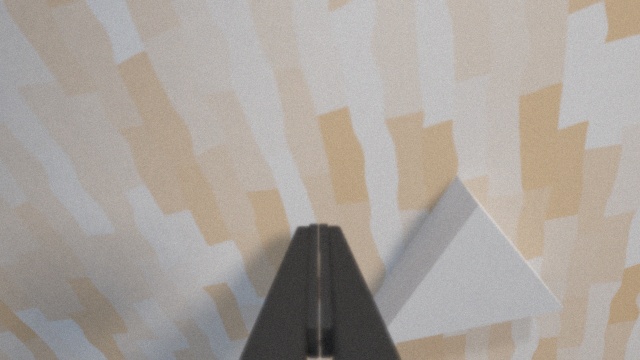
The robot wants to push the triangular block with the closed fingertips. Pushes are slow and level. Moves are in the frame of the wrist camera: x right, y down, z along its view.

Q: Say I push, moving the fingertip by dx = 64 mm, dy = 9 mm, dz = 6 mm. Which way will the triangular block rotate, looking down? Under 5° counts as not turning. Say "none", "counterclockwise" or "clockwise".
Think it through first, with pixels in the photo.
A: The push goes from (318, 237) to (532, 264).
In the photo, it goes mostly right.
The center of mass is at (459, 274). Projected to the push's height, it's at (463, 281).
The push's line passes above the center of mass.
Pushing right, above the center of mass, turns it clockwise.
Answer: clockwise
